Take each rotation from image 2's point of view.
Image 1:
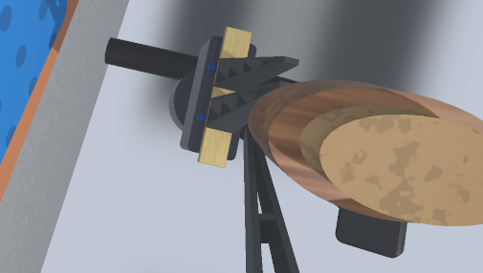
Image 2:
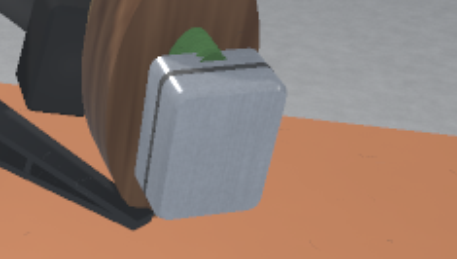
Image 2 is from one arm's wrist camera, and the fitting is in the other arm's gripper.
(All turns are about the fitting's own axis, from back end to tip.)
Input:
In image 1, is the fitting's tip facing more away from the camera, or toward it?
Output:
Away

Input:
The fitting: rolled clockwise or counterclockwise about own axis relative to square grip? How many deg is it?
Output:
Counterclockwise, 12°
